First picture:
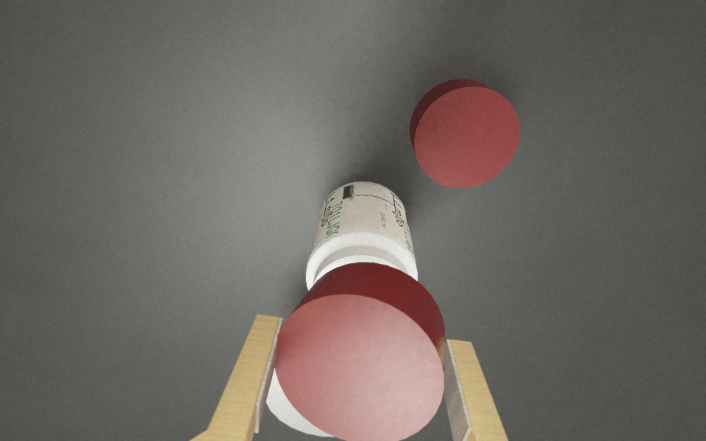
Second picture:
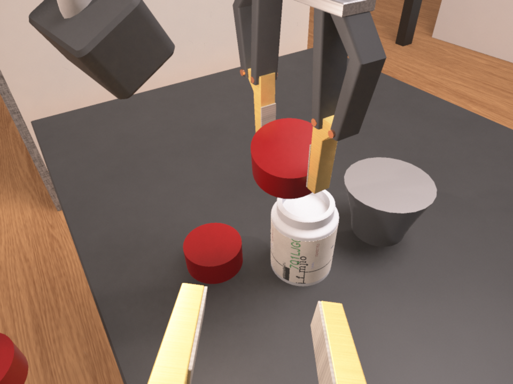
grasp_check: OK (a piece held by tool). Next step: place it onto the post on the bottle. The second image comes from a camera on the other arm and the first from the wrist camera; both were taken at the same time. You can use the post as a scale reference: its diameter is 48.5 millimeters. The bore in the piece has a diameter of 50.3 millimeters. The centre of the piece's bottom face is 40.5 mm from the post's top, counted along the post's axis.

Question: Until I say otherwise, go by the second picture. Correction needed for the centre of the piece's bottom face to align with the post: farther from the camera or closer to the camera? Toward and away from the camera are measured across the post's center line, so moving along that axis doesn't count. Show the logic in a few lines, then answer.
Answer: The second picture: leading end at (288, 168), post at (305, 201)
The first picture: leading end at (370, 329), post at (361, 298)
Let g be the gap along the axis, d the offset away from the second picture's camera, and s the offset to the right in the second picture
s ≈ -15.3 mm
In the second picture it looks 23.0 mm out along the axis: 0.75 g + 0.66 d + 0.02 s = 23.0
In the first picture it looks 3.6 mm across the axis (right is positive): 0.69 d - 0.72 s = 3.6
Solving: g = 40.5 mm, d = -10.7 mm
Answer: farther
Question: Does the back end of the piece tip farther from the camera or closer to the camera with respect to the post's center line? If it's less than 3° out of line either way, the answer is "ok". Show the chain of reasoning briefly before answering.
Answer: Leading end at (288, 168)
20 mm back along its center line: (289, 151)
If it were straight, that would be at (289, 146)
The difference has a component of 4.4 px closer to the camera
At about 0.78 px/mm, that's 4.4 / 0.78 = 5.6 mm
Its back end leans asin(5.6 / 20) = 16° that way, so its leading end points farther from the camera
Answer: closer
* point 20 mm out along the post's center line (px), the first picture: (361, 327)
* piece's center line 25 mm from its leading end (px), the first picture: (355, 372)
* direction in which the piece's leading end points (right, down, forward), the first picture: [0.22, -0.28, 0.93]
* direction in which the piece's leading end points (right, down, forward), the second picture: [0.04, 0.55, 0.83]
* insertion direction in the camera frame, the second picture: [0.02, 0.77, 0.64]
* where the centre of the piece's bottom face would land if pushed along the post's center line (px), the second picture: (286, 208)
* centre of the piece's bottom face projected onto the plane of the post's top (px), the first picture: (369, 267)
